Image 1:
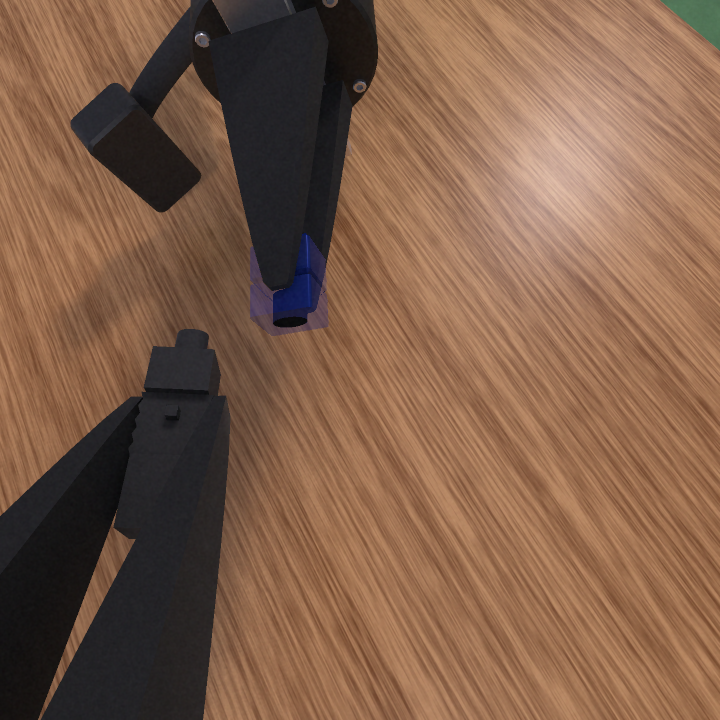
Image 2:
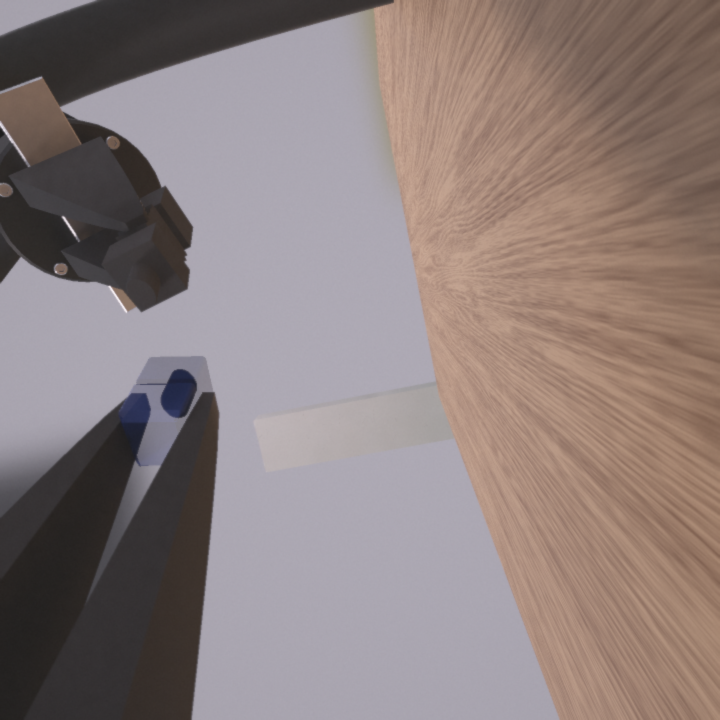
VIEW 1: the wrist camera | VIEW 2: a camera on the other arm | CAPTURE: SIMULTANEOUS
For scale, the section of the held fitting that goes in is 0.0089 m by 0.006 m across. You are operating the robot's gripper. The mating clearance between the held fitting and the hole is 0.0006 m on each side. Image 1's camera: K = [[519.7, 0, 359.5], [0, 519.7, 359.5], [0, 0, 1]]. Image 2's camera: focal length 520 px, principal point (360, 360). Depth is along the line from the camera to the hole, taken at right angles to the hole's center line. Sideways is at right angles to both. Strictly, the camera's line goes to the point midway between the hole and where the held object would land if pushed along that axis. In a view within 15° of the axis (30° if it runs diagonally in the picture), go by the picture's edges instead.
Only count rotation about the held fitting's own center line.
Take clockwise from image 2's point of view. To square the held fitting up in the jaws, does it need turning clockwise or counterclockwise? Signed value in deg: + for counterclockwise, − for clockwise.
-7
